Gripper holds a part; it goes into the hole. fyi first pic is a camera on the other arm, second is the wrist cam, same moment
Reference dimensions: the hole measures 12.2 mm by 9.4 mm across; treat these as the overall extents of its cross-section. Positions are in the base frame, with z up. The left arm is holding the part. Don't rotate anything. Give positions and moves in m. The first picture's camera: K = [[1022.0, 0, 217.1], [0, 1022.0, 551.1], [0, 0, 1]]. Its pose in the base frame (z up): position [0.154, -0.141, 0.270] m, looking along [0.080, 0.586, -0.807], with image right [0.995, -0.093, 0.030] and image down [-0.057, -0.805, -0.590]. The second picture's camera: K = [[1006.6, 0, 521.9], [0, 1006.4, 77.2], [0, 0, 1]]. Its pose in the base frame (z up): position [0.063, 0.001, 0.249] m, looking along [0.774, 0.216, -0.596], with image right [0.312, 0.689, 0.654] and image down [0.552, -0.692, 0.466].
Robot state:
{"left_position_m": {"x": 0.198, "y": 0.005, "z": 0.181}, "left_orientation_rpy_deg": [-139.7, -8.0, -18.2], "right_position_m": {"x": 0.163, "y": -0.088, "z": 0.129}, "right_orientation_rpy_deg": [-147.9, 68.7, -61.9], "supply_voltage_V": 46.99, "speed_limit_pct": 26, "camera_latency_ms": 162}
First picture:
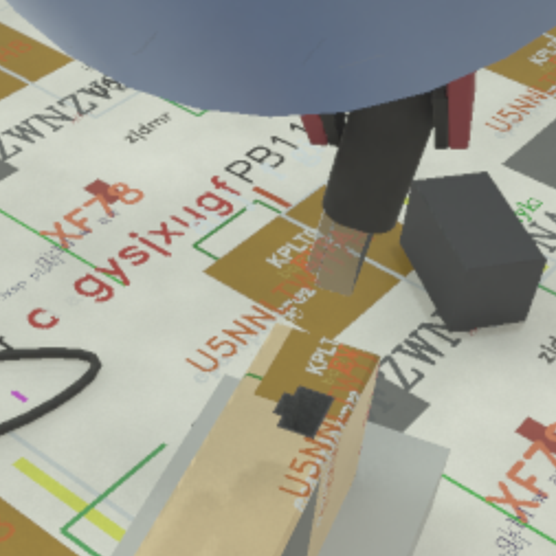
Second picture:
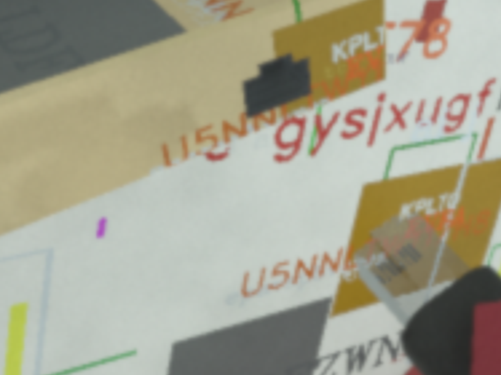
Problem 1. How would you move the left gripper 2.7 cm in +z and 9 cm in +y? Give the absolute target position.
{"x": 0.198, "y": 0.095, "z": 0.208}
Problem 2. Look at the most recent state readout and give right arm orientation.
[-147.9, 68.7, -61.9]
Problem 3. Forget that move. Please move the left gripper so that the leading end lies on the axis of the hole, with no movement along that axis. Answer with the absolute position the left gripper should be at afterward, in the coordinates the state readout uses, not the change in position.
{"x": 0.198, "y": 0.011, "z": 0.181}
